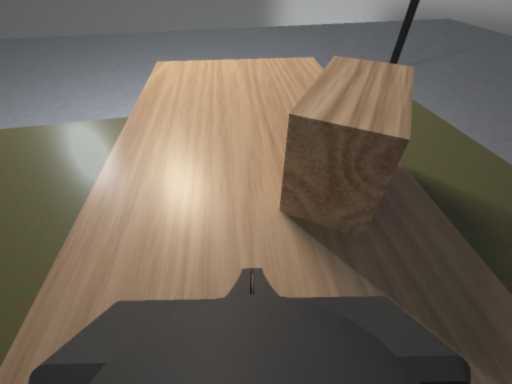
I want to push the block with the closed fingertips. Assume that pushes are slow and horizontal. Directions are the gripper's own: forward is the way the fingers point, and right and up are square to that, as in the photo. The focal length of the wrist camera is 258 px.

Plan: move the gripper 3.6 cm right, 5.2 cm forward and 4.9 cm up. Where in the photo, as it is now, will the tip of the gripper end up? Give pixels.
(294, 191)

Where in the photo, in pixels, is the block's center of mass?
(346, 138)

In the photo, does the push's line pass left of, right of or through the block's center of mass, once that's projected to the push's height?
Left of it

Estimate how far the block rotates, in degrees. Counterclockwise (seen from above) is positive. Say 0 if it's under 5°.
-6
